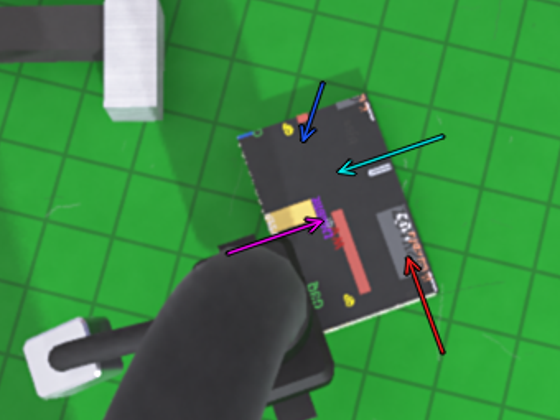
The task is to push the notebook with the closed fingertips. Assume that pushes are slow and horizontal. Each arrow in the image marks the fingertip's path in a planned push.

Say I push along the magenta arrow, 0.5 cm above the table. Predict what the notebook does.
It slides along with almost no turn.

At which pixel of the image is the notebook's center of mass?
[337, 215]

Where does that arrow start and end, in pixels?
From [228, 253] to [321, 221]
